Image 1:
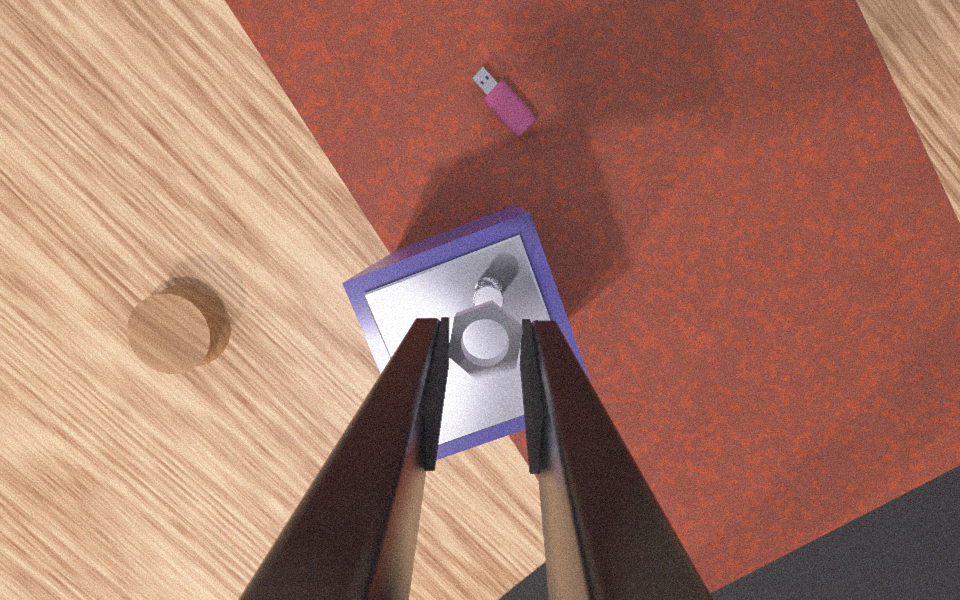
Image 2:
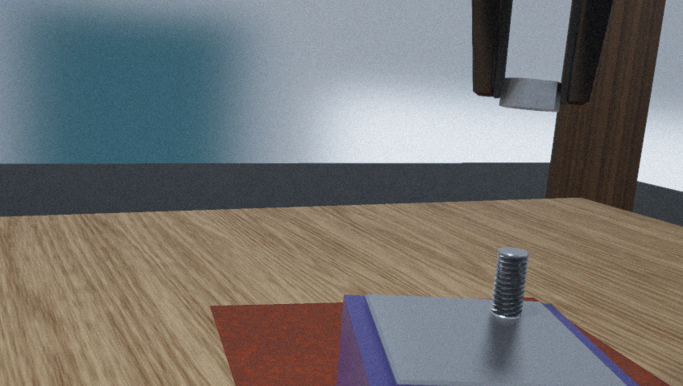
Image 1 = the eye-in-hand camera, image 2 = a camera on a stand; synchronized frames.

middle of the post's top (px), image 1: [488, 300]
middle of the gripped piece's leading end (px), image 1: [485, 336]
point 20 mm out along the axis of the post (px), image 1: [488, 313]
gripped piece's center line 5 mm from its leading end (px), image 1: [485, 340]
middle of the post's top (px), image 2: [513, 251]
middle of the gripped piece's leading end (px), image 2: [528, 109]
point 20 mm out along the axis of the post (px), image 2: [521, 188]
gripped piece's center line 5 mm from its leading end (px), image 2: [531, 92]
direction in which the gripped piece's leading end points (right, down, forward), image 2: [-0.10, 0.99, 0.10]
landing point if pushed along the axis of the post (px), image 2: [510, 251]
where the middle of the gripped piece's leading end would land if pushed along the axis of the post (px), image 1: [485, 302]

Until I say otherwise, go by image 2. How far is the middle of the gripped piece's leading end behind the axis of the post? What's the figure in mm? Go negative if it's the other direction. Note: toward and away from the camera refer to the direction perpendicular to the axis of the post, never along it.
-0.5

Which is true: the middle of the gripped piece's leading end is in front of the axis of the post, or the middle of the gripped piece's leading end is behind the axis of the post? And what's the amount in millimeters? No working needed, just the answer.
in front, 0.5 mm

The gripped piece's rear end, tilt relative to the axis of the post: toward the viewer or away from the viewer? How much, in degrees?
away, 5°

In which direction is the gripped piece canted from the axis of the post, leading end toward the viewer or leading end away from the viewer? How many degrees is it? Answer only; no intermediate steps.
toward, 5°

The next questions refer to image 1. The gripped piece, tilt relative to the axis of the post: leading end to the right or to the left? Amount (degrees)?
0°
